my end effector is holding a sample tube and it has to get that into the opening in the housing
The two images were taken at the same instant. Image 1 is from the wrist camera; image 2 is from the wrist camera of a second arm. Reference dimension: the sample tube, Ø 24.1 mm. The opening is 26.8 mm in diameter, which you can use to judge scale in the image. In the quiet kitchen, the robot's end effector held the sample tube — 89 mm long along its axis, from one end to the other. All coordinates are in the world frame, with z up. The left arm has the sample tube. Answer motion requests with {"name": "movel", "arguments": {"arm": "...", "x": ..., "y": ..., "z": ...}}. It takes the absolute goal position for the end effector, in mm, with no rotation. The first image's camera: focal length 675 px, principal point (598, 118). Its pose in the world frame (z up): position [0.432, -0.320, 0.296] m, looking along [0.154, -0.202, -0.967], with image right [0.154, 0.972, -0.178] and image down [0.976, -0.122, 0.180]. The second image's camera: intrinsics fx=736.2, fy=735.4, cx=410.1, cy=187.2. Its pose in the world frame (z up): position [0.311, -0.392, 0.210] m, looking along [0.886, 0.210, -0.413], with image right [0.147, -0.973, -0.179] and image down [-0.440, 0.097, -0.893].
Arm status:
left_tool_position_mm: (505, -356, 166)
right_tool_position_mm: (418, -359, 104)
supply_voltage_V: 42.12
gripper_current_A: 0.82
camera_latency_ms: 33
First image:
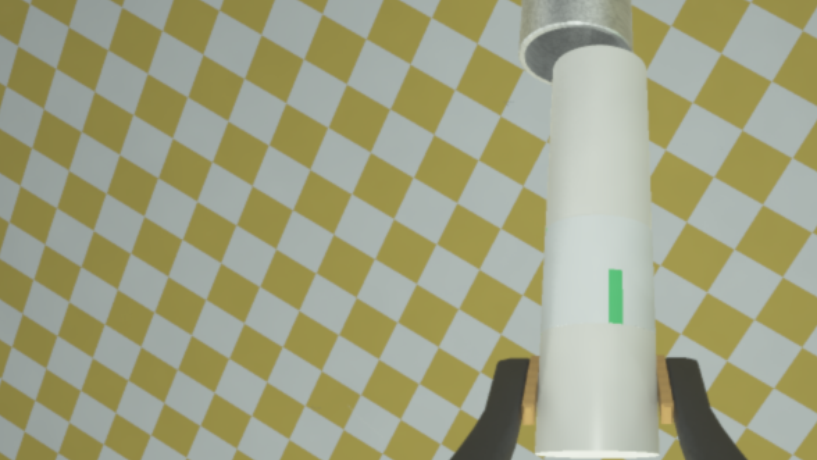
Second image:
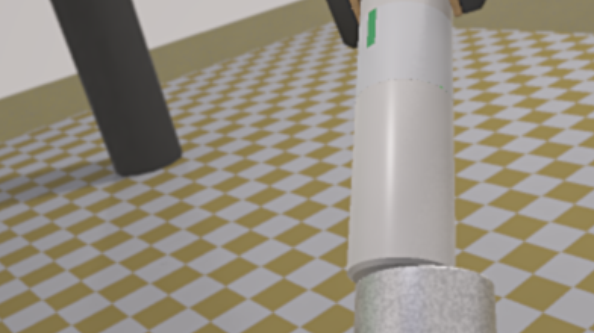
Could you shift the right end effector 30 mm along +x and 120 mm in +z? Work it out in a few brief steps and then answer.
Now at (418, -359, 104)
Move by (30, 0, 120)
x: 418 + 30 = 448
y: -359 + 0 = -359
z: 104 + 120 = 224
=> {"name": "movel", "arguments": {"arm": "right", "x": 448, "y": -359, "z": 224}}
